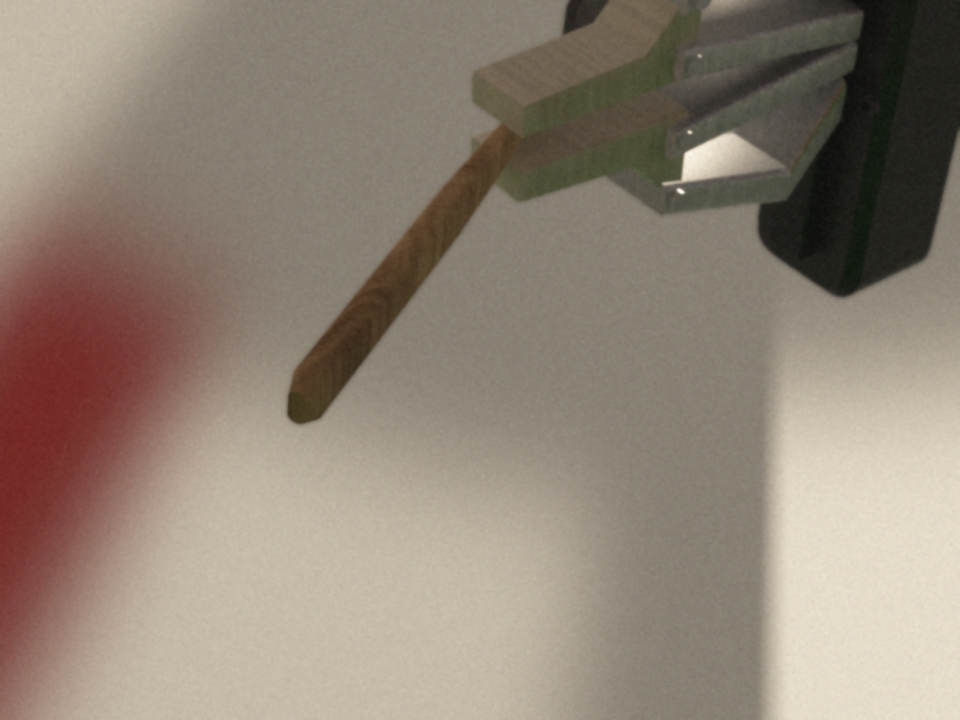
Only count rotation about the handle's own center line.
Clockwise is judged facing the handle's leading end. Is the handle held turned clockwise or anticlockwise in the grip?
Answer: clockwise

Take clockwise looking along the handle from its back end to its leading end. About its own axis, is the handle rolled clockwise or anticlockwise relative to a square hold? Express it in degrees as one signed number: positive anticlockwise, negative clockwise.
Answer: 5
